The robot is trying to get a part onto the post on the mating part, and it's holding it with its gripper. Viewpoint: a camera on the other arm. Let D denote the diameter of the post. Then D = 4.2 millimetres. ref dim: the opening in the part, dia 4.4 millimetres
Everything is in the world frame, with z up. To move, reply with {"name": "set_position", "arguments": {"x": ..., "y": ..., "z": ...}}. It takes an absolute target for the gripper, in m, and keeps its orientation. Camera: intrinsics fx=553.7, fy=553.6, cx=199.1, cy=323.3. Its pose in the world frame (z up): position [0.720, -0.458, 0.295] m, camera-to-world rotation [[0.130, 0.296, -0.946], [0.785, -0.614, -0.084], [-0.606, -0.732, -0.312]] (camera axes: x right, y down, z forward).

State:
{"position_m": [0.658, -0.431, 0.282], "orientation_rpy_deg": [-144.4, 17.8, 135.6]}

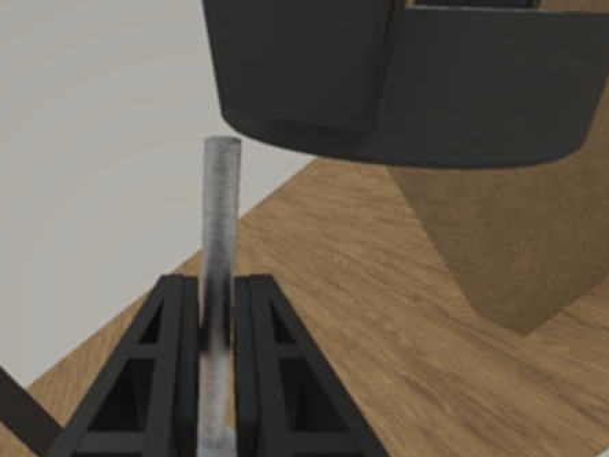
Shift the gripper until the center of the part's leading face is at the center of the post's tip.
{"name": "set_position", "arguments": {"x": 0.657, "y": -0.446, "z": 0.292}}

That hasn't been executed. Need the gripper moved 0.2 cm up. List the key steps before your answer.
Now at [0.658, -0.431, 0.282]
Move by [0.000, 0.000, 0.002]
x: 0.658 + 0.000 = 0.658
y: -0.431 + 0.000 = -0.431
z: 0.282 + 0.002 = 0.284
Answer: {"name": "set_position", "arguments": {"x": 0.658, "y": -0.431, "z": 0.284}}
